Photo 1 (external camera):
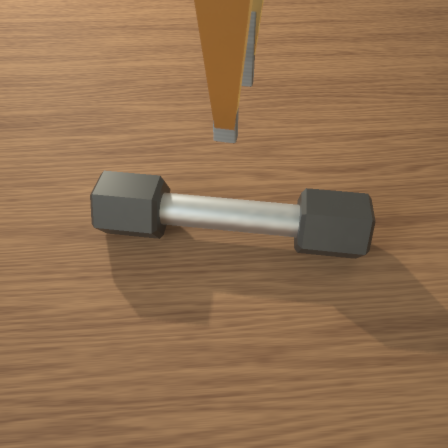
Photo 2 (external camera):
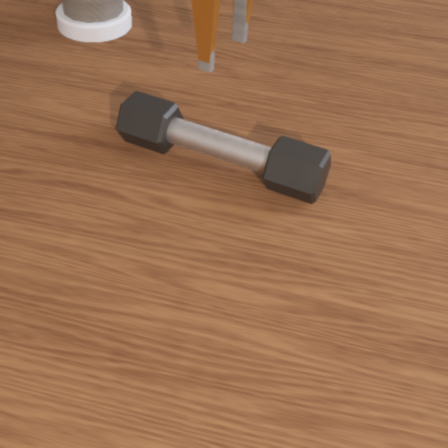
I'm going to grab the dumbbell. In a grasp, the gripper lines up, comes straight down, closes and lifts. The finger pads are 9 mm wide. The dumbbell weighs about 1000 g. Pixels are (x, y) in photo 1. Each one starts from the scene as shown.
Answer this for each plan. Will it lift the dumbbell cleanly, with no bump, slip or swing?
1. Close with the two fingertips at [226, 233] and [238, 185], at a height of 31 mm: No.
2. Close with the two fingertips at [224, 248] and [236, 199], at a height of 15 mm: Yes.
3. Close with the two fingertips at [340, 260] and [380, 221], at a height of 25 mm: No.
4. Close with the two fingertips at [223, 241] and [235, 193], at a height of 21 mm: Yes.
